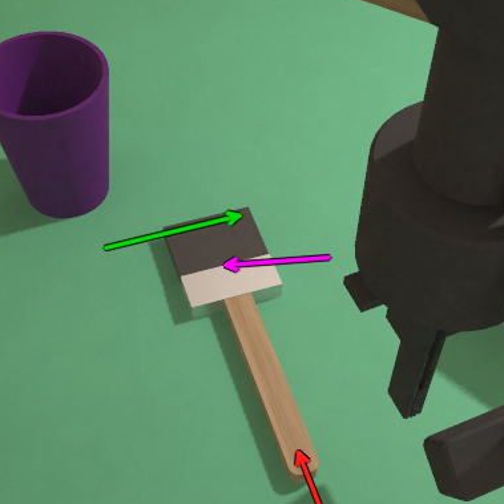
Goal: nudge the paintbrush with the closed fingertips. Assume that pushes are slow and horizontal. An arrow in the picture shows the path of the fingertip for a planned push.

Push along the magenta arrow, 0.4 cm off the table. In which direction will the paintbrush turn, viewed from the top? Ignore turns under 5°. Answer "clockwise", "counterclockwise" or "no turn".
counterclockwise
